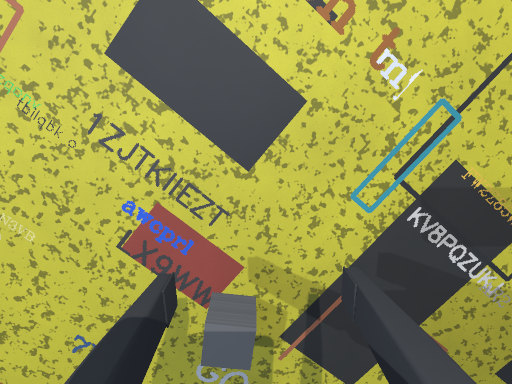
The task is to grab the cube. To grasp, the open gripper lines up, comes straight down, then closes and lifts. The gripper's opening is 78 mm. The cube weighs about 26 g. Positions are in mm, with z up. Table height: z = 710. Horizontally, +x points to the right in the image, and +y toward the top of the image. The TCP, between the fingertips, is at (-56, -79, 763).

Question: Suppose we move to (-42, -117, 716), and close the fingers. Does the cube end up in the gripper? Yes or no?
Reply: No
